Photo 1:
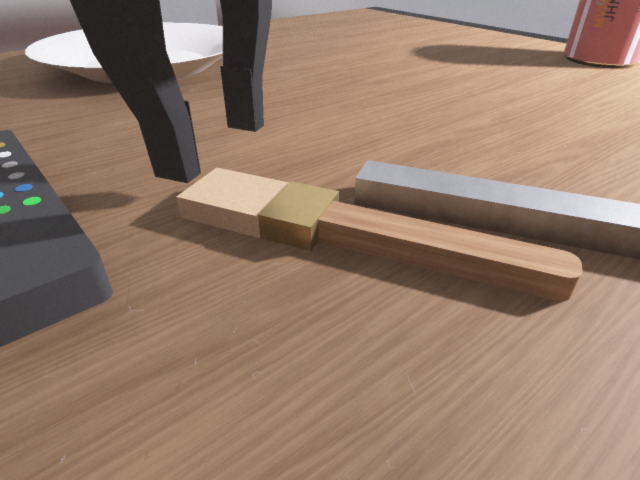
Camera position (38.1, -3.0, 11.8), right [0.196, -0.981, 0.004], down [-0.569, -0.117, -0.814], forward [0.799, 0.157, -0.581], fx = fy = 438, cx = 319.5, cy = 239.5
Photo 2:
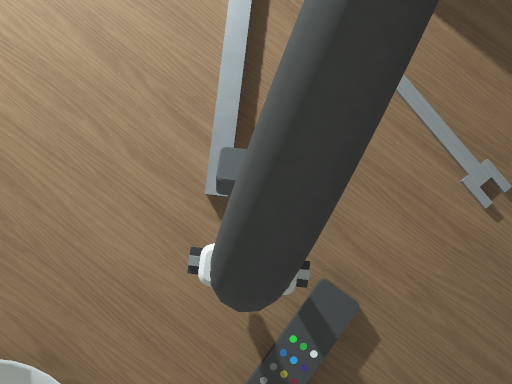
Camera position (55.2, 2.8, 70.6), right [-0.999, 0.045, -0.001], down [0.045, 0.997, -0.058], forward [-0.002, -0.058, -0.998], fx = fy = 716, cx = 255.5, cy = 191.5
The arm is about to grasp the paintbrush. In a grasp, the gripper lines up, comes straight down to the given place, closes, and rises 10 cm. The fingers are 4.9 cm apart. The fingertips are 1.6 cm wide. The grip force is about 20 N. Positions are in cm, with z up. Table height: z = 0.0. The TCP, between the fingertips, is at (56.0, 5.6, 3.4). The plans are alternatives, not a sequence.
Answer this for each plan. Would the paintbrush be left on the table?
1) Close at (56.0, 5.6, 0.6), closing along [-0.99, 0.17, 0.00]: No
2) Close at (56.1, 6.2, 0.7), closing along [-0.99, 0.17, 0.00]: No
